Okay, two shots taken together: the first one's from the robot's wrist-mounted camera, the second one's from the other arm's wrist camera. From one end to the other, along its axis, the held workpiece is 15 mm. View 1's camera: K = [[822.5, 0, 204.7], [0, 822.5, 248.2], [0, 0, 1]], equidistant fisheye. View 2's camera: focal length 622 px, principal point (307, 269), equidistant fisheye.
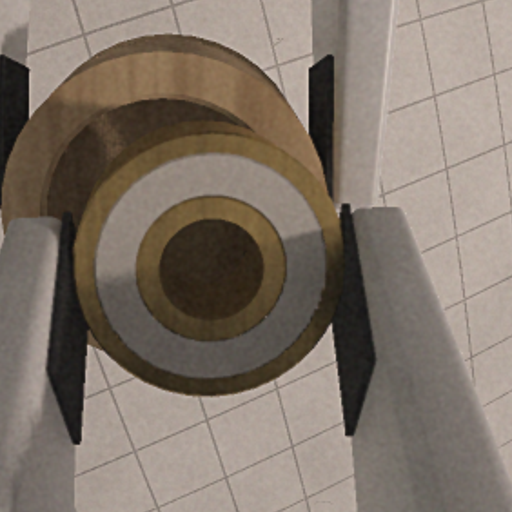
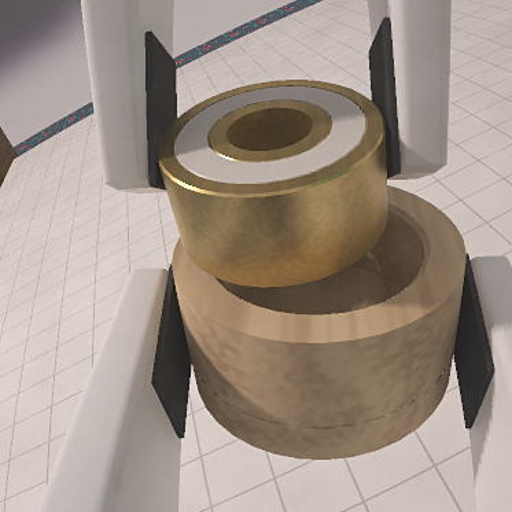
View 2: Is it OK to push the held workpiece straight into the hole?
No. Tilt the held workpiece's tail end 4° to the right and 7° away from the viewer, pivoting on its leading end. Move the held workpiece 5 mm to the right and 2 mm toward the viewer. Then slide it straight in.
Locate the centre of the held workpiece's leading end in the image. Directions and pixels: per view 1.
(202, 240)
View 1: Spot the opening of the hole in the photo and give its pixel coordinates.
(163, 217)
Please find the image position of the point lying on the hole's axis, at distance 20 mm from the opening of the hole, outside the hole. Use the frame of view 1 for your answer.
(157, 273)
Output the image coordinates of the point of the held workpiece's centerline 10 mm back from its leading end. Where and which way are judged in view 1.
(208, 259)
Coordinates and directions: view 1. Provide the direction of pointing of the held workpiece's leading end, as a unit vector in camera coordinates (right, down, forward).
[-0.08, -0.23, 0.97]
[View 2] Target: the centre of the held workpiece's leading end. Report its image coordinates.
(283, 214)
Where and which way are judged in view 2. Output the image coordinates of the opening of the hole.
(318, 243)
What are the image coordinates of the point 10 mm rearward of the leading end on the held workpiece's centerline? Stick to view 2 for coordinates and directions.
(274, 157)
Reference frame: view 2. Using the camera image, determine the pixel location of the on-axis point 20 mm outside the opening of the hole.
(313, 119)
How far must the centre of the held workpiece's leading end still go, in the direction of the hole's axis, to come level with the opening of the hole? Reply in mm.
4 mm
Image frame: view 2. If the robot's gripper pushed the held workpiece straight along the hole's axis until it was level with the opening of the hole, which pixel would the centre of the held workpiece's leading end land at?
(284, 238)
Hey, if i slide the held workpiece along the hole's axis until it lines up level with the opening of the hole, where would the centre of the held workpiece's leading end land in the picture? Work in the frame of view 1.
(201, 229)
